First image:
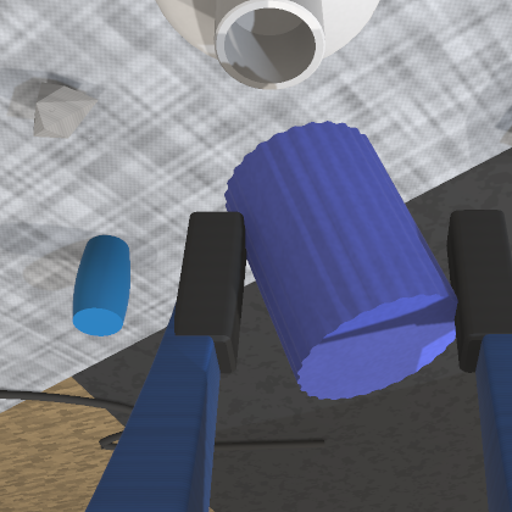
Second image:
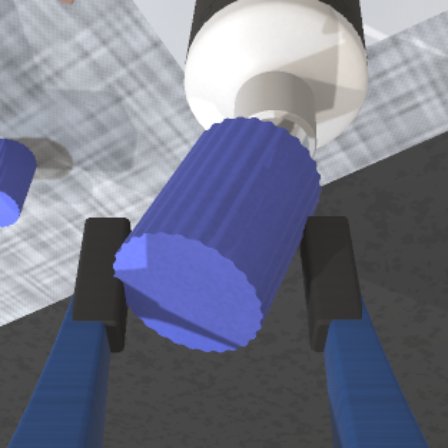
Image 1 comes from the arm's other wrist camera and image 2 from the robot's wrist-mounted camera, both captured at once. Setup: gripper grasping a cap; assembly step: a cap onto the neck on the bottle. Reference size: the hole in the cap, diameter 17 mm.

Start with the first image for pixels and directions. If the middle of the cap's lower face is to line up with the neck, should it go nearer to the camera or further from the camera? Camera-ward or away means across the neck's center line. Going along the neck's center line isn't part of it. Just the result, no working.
Nearer
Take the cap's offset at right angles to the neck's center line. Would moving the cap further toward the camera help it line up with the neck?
Yes
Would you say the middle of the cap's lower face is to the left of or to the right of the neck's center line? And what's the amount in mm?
Right, 3.5 mm
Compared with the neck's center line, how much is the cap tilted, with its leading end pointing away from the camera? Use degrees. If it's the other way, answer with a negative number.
-4
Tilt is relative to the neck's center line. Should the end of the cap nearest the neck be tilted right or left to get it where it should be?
right
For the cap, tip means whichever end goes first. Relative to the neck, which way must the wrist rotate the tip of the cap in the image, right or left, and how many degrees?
Right, 18 degrees
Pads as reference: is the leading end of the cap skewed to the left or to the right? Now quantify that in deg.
Left, 22°
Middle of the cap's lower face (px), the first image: (300, 180)
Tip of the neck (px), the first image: (270, 47)
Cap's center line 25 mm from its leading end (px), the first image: (371, 327)
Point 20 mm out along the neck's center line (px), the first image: (272, 143)
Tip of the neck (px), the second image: (273, 146)
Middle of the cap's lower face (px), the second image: (255, 176)
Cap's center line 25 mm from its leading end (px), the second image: (195, 279)
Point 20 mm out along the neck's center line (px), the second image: (272, 222)
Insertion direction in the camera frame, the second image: [0.07, -0.75, 0.65]
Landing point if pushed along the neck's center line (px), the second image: (258, 106)
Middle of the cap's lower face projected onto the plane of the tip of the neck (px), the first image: (295, 94)
